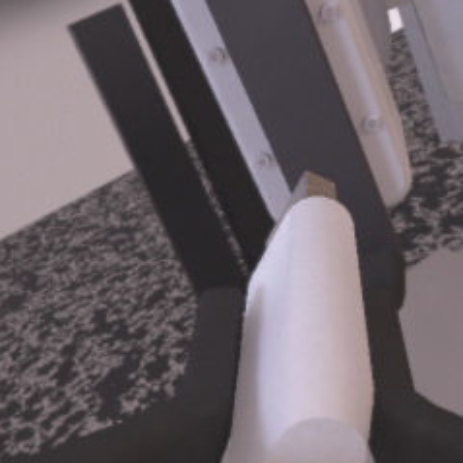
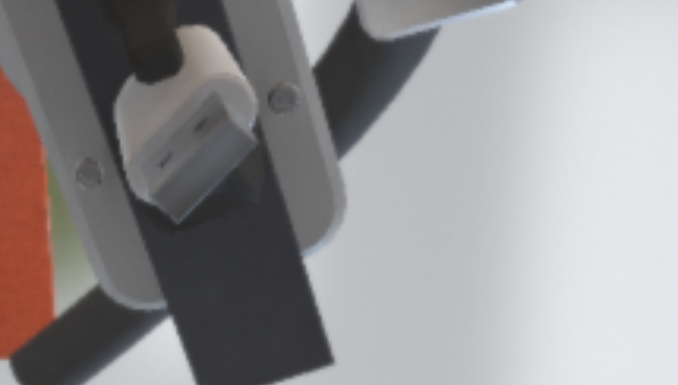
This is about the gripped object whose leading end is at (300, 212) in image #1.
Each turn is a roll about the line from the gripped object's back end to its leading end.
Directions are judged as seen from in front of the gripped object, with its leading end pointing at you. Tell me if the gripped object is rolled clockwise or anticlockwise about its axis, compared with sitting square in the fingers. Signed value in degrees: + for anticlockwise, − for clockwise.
27
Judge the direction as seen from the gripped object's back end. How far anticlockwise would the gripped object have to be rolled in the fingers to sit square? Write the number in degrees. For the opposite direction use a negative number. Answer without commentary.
27
